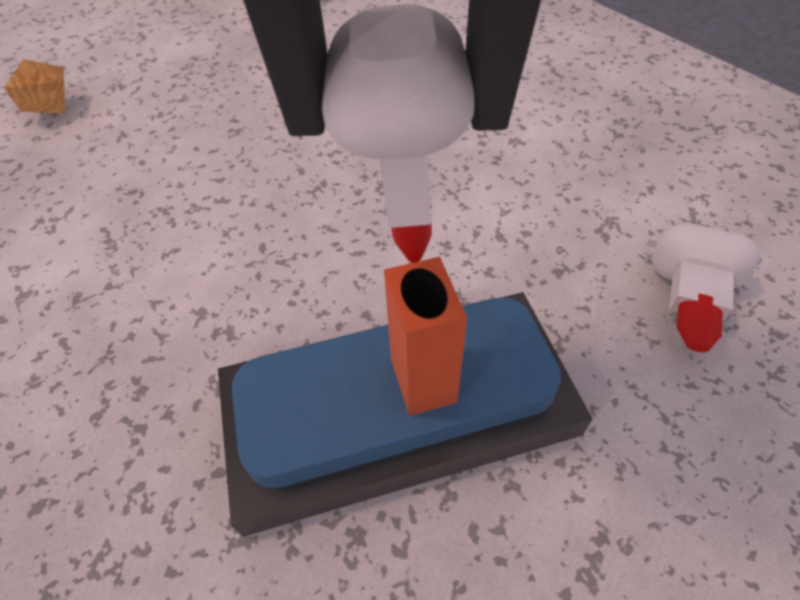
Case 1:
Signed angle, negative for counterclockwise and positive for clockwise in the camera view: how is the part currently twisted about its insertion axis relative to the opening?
14°

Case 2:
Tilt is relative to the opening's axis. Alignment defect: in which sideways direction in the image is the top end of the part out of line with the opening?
Left

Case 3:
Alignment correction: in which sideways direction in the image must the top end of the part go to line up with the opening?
Right

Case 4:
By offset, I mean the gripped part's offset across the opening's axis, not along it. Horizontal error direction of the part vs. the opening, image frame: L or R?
L

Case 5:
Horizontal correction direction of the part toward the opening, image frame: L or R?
R

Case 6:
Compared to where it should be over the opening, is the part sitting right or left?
left

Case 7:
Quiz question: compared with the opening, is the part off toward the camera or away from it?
Away from it
